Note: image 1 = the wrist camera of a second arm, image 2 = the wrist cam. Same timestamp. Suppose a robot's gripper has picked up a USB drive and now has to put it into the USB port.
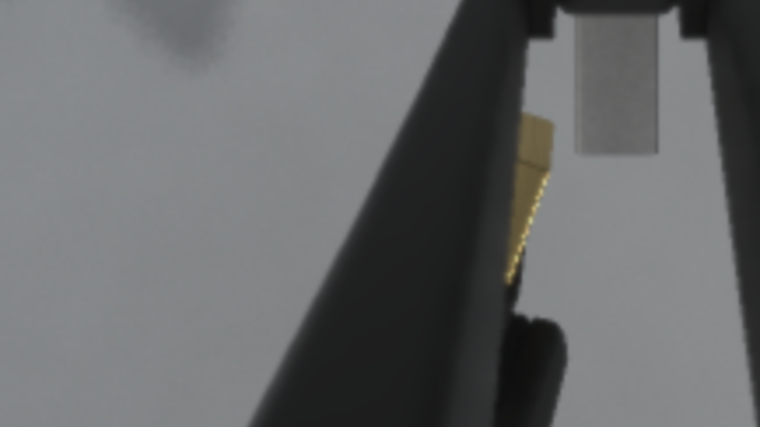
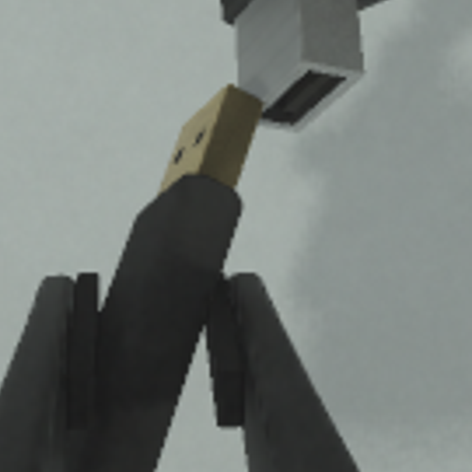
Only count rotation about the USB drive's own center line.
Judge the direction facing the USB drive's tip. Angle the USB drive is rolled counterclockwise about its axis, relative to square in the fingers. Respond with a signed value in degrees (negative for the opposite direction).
24
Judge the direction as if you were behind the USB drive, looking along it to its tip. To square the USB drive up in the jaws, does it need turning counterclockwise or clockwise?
Counterclockwise
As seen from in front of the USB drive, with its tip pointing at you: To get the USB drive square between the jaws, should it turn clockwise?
Yes
